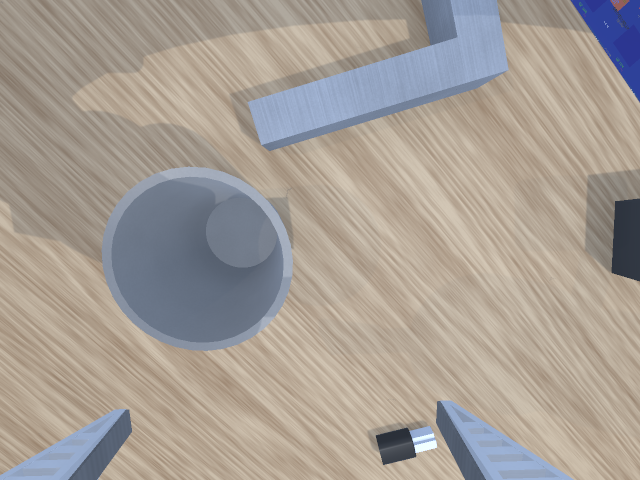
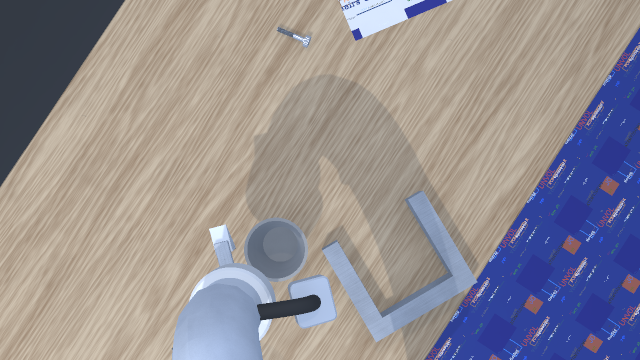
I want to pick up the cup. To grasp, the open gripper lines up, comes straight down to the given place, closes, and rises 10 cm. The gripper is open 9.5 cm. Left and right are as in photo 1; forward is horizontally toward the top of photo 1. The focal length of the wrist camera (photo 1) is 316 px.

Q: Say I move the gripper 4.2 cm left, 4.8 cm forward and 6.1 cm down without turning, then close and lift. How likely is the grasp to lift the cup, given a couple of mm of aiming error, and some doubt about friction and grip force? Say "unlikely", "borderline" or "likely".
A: likely

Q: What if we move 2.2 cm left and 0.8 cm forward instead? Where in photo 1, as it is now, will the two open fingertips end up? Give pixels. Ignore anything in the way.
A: (55, 396) and (367, 388)

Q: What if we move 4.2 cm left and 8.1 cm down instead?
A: (137, 314) and (307, 310)

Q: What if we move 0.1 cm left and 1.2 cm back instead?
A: (132, 454) and (431, 445)
